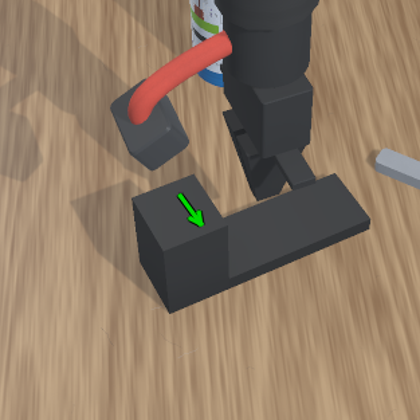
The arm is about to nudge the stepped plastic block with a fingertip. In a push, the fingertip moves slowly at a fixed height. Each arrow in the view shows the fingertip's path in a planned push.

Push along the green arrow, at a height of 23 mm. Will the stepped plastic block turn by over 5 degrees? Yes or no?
No
